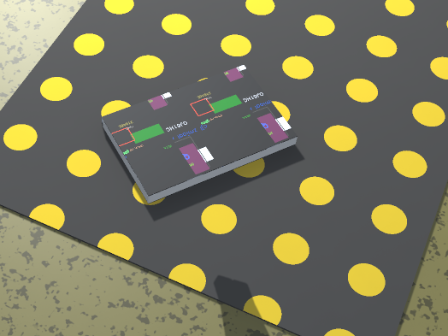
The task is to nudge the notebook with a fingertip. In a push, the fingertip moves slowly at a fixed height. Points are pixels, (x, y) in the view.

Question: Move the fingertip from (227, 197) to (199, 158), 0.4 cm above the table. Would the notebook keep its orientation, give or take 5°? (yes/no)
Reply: no

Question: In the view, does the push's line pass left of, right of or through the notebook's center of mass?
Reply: Left of it

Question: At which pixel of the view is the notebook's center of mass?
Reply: (198, 130)

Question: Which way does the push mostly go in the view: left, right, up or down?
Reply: up
